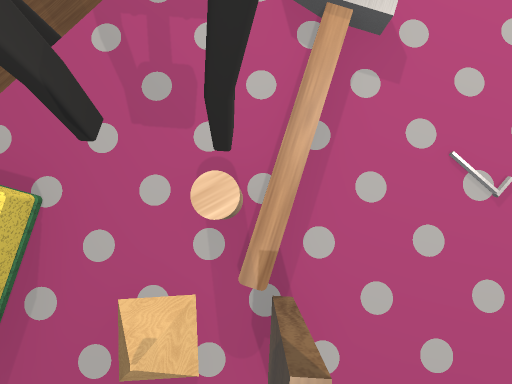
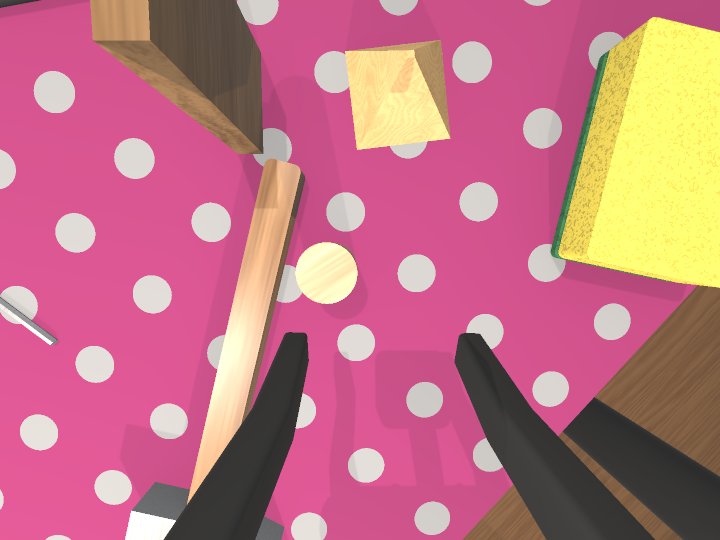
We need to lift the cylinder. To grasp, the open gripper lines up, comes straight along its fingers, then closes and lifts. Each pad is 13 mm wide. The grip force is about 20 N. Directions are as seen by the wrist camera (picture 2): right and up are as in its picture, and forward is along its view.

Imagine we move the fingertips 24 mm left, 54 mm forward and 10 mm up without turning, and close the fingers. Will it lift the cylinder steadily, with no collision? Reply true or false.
false
